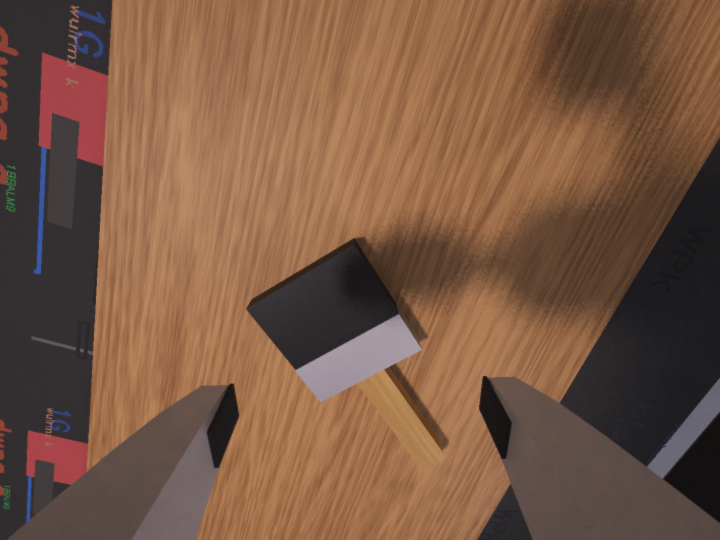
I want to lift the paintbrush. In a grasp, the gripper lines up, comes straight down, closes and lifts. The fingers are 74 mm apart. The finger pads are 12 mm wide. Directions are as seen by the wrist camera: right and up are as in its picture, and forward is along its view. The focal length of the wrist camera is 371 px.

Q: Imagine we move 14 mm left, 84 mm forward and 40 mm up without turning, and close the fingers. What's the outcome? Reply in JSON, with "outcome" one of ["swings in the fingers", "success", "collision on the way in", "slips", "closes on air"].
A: {"outcome": "slips"}

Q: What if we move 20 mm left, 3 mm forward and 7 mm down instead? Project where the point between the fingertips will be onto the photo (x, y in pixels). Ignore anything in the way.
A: (293, 414)

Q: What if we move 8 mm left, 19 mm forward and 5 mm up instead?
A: (335, 362)

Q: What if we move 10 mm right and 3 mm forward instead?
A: (390, 392)

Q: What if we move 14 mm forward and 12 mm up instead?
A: (359, 347)

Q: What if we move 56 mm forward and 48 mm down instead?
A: (359, 458)

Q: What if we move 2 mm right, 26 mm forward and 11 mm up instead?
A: (363, 342)

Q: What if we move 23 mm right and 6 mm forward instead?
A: (431, 389)

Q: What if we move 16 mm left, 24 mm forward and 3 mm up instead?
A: (316, 366)
